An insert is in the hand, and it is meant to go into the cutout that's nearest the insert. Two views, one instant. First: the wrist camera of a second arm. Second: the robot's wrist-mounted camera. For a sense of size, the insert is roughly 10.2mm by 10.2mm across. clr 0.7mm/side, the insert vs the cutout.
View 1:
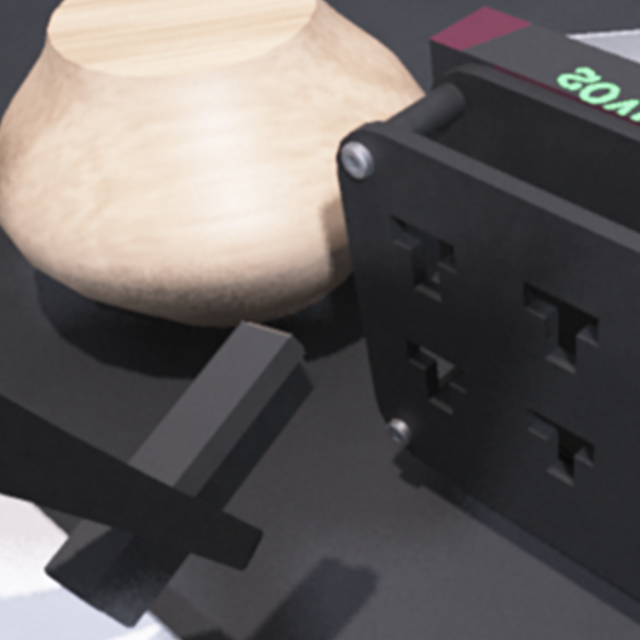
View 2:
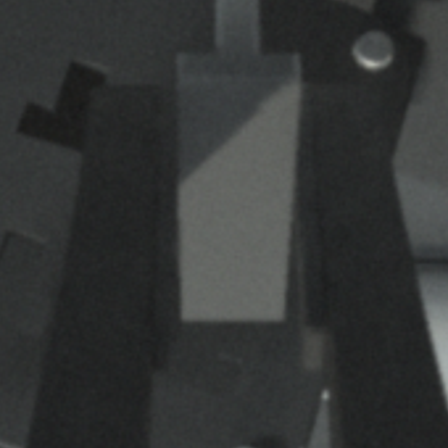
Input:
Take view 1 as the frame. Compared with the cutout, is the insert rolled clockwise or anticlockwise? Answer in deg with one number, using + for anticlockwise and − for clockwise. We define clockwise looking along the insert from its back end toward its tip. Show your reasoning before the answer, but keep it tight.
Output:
Across its tip, its midline runs from [269, 328] to [311, 372]
Matched to the cutout, that would run from [277, 331] to [304, 369]
So it's rolled about 18° anticlockwise
=> +18
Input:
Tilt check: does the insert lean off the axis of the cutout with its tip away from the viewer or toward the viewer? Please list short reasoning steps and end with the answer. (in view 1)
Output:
If it were straight, the insert would be seen about 66° from end-on
It's seen about 76° from end-on
Its back end leans 76 - 66 = 10° away from the viewer, so its tip points toward the viewer
=> Toward
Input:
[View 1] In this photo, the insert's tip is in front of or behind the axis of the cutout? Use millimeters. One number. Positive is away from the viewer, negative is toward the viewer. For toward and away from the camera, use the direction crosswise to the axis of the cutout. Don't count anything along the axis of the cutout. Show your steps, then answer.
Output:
View 1: tip at [291, 351], cutout at [424, 263]
View 2: tip at [232, 280], cutout at [198, 336]
Let g be the gap along the axis, d the offset away from view 1's camera, and s the offset downward in view 1
s ≈ -1.2 mm
In view 1 it looks 20.2 mm out along the axis: 0.84 g + 0.54 d = 20.2
In view 2 it looks 3.7 mm across the axis (right is positive): 0.88 d - 0.47 s = 3.7
Solving: g = 21.8 mm, d = 3.6 mm
=> +3.6
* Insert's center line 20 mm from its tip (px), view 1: [191, 479]
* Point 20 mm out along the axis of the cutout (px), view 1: [316, 344]
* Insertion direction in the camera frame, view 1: [0.61, -0.55, 0.57]
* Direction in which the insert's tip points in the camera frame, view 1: [0.51, -0.77, 0.38]
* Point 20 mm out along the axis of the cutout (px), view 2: [196, 291]
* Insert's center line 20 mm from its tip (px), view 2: [235, 162]
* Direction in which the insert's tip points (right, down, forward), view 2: [0.00, 0.61, 0.79]
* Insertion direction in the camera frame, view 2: [0.00, 0.35, 0.94]
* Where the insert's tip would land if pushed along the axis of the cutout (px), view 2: [230, 330]
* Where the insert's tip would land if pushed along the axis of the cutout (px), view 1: [407, 264]
